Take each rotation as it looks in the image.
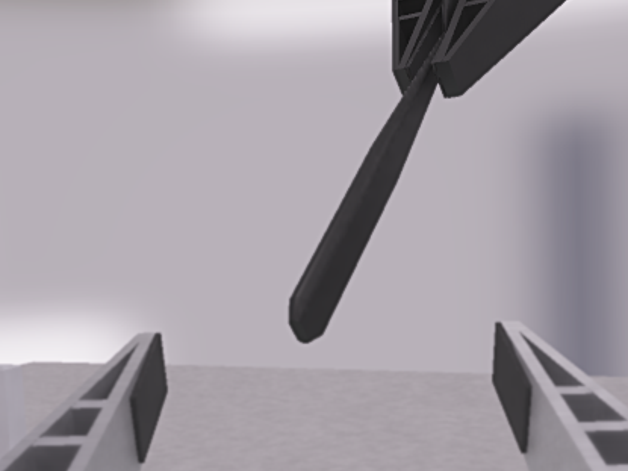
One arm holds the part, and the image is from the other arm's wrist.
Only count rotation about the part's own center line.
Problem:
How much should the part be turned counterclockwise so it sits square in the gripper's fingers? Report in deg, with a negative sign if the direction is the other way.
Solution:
5
